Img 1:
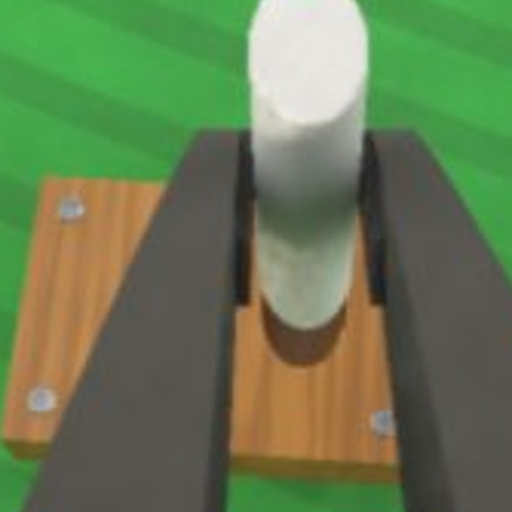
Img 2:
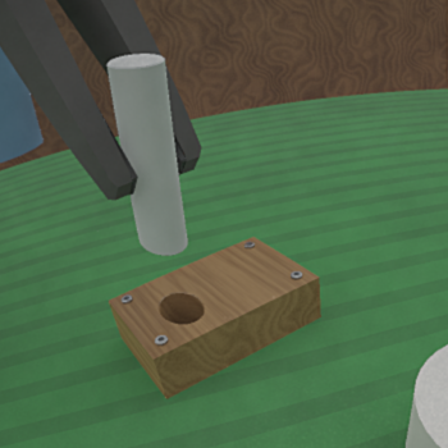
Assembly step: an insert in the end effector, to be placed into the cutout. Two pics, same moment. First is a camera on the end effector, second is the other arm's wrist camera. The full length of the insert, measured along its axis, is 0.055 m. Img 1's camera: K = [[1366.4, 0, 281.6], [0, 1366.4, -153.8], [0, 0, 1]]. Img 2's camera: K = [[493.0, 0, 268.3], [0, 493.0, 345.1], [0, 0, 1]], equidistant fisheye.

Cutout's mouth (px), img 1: (303, 300)
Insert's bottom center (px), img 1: (305, 260)
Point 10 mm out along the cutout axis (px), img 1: (304, 280)
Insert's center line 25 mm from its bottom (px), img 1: (306, 175)
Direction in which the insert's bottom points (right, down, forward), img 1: [0.01, 0.66, 0.75]
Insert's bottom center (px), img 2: (163, 240)
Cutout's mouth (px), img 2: (181, 307)
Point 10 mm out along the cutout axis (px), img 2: (174, 281)
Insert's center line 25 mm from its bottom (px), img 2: (150, 166)
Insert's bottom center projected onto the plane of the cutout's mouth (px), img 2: (179, 304)
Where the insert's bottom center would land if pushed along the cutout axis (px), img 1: (302, 310)
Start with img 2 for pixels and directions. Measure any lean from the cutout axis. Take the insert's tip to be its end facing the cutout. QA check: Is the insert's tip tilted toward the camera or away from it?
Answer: The tip is tilted 6° away from the camera.
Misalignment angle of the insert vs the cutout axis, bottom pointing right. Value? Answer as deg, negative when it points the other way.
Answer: -3
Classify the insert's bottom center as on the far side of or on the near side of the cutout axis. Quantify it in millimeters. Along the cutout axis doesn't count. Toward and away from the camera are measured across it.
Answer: 2 mm to the far side
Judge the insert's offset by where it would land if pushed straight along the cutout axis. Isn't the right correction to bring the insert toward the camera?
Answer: Yes
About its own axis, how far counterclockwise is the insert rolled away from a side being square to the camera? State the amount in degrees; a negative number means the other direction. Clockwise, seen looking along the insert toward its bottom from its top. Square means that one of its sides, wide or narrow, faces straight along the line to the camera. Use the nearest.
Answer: 24
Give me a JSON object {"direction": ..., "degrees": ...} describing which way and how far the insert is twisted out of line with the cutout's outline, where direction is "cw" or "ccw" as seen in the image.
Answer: {"direction": "ccw", "degrees": 3}
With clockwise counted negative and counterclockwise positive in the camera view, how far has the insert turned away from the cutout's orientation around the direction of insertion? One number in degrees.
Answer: +3°
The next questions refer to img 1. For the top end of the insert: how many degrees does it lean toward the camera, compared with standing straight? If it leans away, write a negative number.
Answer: -7°
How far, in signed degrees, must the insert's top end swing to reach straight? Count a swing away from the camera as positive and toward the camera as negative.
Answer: -7°
